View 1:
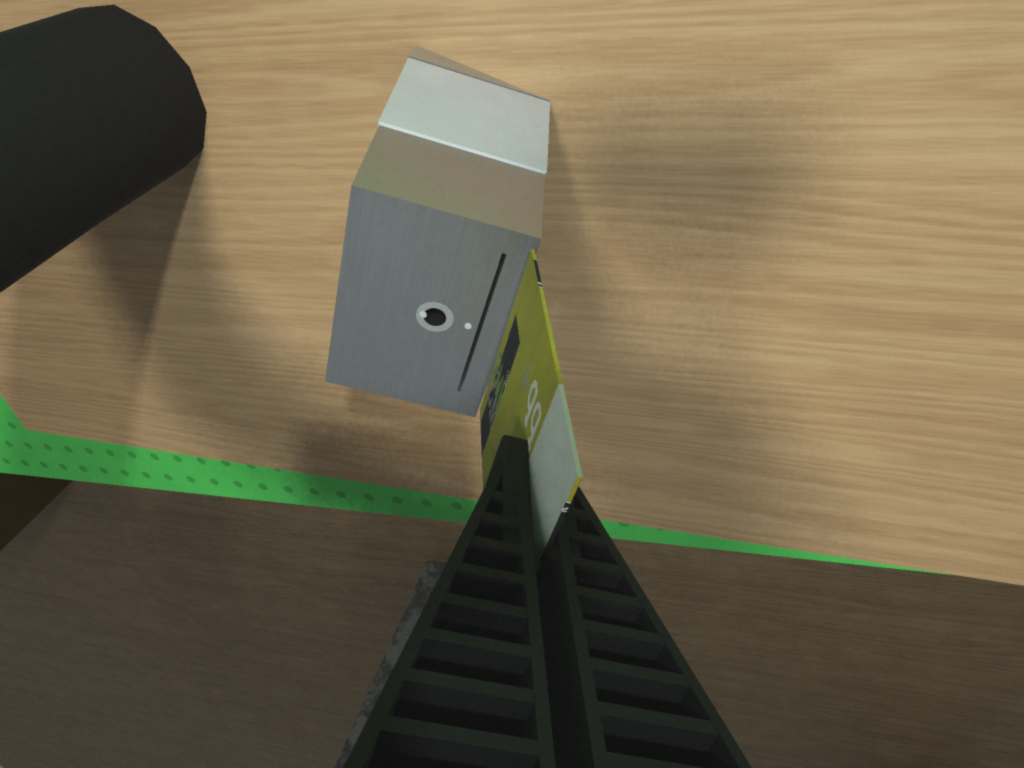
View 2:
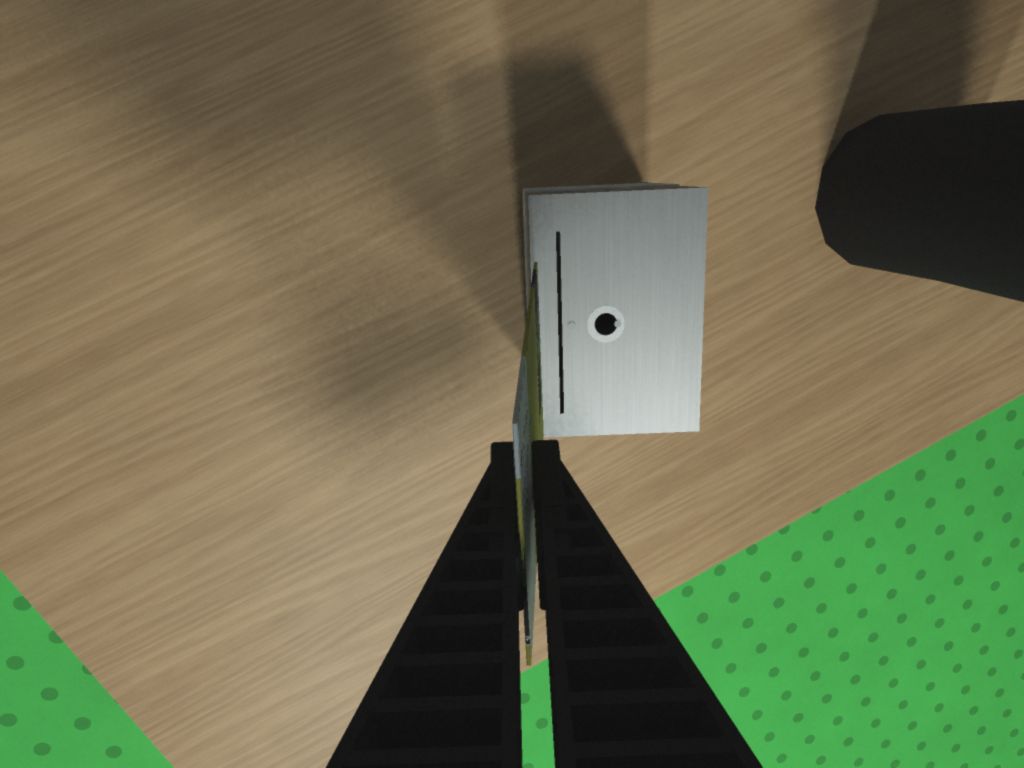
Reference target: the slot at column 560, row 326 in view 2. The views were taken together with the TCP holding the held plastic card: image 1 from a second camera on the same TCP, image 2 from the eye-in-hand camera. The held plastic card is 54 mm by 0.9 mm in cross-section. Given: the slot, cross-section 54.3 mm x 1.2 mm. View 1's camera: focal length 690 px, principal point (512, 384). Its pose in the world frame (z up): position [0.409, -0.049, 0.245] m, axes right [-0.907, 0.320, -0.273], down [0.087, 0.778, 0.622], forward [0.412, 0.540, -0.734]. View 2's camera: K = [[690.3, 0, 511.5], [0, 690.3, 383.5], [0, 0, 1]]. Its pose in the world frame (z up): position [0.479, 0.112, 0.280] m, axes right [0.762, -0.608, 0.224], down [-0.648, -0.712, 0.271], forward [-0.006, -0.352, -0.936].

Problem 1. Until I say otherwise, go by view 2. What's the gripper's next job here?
Tilt the held plastic card's tail end 4° right and 10° up in the image, pivoting on its tip. Shift the held plastic card 6 mm right and 6 mm up in the image. Then guide it straight in.
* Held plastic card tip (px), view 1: (505, 335)
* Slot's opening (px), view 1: (479, 328)
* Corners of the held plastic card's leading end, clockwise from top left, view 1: (529, 253), (532, 253), (483, 406), (480, 405)
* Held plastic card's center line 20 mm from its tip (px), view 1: (509, 375)
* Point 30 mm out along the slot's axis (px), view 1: (468, 401)
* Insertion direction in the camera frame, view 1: [0.06, -0.69, 0.72]
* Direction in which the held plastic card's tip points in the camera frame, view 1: [-0.06, -0.58, 0.81]
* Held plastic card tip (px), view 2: (539, 353)
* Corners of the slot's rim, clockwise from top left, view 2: (555, 235), (560, 235), (564, 410), (560, 410)
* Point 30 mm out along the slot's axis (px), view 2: (567, 350)
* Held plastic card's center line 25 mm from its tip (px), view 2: (535, 394)
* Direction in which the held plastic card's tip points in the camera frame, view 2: [0.07, -0.45, 0.89]
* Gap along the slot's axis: 7 mm
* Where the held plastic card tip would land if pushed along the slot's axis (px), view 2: (538, 347)
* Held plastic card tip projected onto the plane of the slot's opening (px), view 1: (506, 318)
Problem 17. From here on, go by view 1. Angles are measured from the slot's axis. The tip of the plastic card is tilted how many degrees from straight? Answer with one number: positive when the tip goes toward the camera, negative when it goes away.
-9°
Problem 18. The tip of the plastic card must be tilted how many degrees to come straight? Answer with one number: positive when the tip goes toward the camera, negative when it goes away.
+9°
